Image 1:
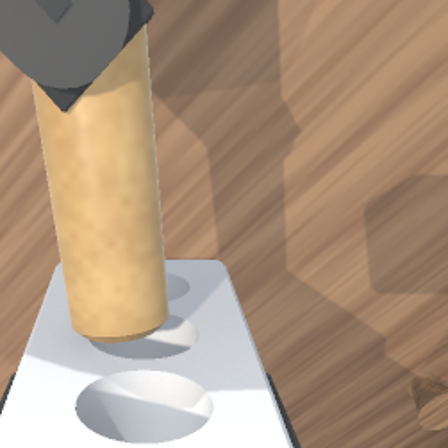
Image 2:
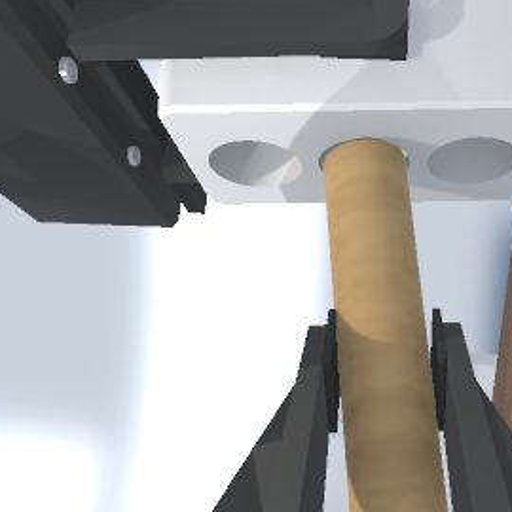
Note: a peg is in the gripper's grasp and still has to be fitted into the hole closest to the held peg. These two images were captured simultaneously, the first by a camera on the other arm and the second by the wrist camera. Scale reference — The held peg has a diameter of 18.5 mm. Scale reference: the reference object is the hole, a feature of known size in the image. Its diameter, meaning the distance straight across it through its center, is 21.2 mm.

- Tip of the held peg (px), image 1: (121, 328)
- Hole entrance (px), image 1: (143, 333)
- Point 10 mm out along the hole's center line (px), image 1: (143, 282)
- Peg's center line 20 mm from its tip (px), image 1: (108, 219)
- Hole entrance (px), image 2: (364, 163)
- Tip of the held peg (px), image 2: (364, 158)
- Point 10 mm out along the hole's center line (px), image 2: (364, 204)
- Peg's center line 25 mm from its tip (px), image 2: (373, 259)
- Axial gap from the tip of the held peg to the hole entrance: 1.1 mm
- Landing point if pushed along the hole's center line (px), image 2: (364, 154)
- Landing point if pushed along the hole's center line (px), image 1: (121, 333)
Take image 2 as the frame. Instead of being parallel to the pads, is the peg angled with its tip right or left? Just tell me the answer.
Left
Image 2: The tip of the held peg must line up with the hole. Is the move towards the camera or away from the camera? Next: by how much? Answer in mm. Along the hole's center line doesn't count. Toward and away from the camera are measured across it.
4.2 mm away
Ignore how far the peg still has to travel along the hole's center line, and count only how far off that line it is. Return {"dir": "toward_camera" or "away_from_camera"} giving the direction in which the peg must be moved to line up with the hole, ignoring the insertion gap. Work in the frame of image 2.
{"dir": "away_from_camera"}
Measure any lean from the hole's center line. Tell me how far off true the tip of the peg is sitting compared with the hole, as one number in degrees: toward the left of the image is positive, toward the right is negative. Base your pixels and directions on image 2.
4°
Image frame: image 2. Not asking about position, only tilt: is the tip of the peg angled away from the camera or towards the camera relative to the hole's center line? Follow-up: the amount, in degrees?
6 degrees away
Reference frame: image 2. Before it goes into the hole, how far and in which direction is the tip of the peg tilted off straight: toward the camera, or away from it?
6° away from the camera
